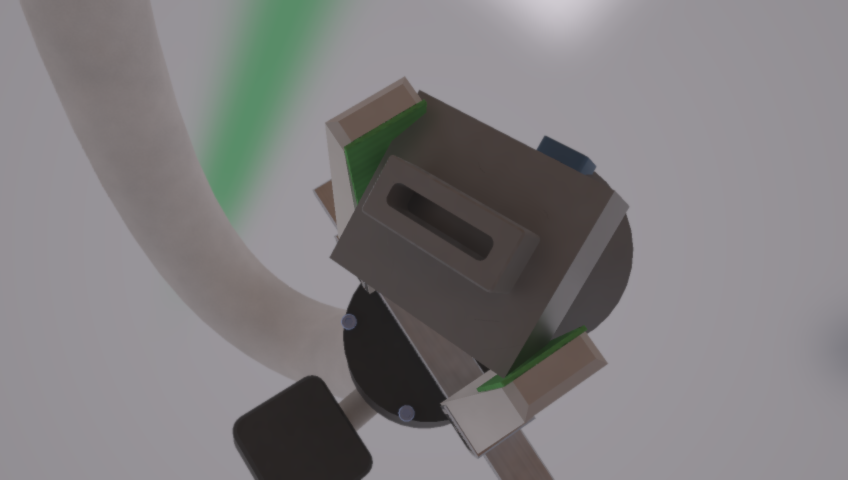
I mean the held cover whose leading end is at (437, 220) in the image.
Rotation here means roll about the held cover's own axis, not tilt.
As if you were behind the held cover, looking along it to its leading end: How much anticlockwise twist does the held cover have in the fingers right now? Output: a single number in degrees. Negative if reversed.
-25.0
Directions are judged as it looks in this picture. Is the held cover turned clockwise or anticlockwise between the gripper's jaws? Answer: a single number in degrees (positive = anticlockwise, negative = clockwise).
25.0
